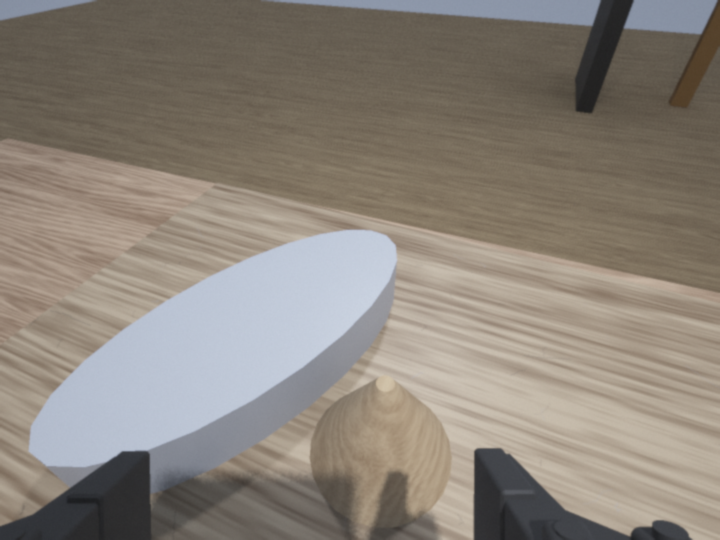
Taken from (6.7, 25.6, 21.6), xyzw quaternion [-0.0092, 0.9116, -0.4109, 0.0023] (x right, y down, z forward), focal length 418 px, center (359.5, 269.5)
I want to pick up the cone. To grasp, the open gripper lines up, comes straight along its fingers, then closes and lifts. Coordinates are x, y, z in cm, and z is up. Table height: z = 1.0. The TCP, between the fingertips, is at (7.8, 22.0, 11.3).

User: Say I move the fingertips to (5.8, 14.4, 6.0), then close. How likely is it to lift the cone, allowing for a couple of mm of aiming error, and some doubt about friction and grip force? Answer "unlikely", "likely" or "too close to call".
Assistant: too close to call

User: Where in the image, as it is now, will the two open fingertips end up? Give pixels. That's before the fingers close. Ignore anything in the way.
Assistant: (303, 365) and (467, 364)

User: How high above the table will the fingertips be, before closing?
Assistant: 5.0 cm
